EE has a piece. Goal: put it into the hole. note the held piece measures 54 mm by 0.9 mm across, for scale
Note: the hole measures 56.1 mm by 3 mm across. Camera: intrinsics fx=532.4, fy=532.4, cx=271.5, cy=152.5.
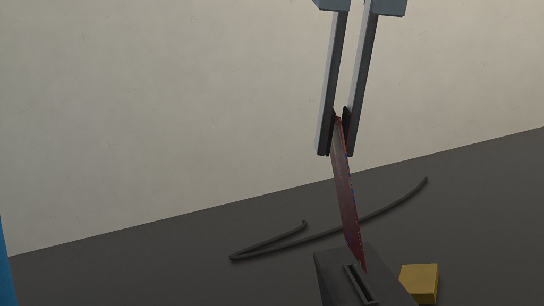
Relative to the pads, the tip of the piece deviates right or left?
Right
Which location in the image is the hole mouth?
(358, 280)
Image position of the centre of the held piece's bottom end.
(355, 256)
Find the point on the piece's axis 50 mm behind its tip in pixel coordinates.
(341, 174)
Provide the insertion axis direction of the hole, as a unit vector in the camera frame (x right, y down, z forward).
[0.19, 0.97, 0.16]
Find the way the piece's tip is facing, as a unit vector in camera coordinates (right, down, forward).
[0.19, 0.97, 0.16]
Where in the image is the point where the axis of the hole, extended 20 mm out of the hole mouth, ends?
(353, 248)
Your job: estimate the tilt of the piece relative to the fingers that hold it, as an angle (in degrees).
23.2 degrees
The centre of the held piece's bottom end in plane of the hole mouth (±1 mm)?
No
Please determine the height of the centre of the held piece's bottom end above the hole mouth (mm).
15 mm
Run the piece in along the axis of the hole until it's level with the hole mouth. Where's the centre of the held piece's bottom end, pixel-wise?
(359, 280)
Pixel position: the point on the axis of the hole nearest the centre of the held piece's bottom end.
(354, 256)
